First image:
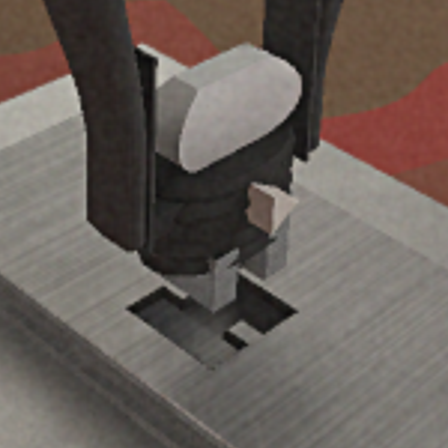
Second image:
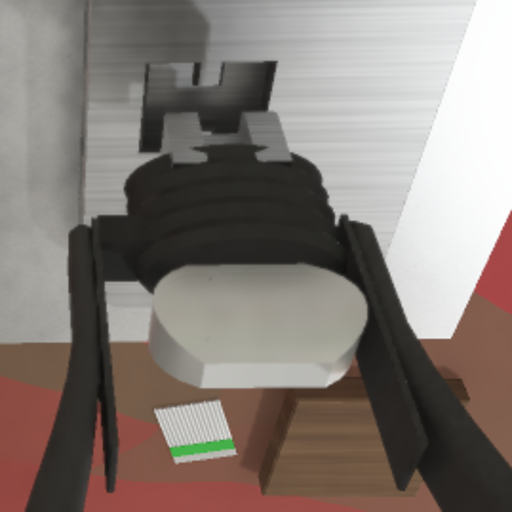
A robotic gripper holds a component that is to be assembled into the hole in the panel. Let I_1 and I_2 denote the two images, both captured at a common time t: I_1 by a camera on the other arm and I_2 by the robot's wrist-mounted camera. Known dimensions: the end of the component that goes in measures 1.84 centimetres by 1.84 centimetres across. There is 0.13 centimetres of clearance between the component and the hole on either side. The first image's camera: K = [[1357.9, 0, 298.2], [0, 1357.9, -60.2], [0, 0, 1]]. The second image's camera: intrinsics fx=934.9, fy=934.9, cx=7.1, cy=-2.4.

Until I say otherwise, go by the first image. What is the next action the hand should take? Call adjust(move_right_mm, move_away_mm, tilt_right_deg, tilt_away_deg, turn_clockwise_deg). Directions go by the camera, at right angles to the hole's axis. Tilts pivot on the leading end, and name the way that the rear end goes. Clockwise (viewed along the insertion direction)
adjust(0.0, 0.0, 0, 0, 0)

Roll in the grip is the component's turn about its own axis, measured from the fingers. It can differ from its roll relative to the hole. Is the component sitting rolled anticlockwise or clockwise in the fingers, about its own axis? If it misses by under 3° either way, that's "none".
none

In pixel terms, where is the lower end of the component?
(214, 267)

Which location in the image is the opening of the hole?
(212, 309)

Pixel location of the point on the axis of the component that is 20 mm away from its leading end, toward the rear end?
(218, 173)

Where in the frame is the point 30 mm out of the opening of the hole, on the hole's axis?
(218, 171)

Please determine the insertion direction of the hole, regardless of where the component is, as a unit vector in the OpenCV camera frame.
[-0.06, 0.91, 0.41]

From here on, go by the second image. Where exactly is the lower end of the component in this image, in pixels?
(214, 148)

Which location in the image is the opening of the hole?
(204, 109)

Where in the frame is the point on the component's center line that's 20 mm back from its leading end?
(236, 245)

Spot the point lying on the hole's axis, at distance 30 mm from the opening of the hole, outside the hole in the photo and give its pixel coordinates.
(236, 247)

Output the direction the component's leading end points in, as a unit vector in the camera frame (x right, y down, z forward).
[0.00, -0.61, 0.79]

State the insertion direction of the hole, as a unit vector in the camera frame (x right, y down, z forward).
[0.00, -0.61, 0.79]

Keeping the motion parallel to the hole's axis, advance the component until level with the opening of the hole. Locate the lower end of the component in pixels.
(204, 109)

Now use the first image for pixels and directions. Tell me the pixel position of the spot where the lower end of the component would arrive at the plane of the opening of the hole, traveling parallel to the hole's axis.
(212, 309)

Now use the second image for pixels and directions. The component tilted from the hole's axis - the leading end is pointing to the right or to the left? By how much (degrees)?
0.0°

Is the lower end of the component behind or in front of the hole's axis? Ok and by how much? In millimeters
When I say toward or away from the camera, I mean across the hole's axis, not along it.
0.0 mm
